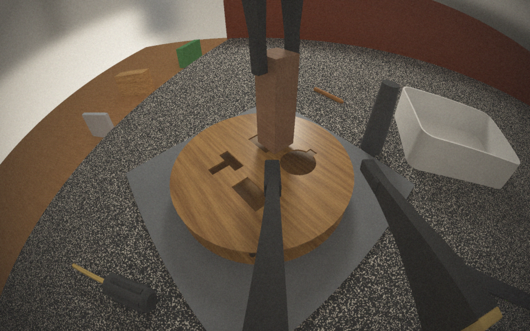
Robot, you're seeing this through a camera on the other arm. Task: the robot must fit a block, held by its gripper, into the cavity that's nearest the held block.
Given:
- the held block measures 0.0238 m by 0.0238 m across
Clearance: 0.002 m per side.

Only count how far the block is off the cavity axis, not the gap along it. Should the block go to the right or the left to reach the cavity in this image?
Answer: The left
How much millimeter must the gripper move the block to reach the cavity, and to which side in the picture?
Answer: 7.7 mm to the left
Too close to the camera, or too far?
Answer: Too close.
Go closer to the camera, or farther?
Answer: Farther.
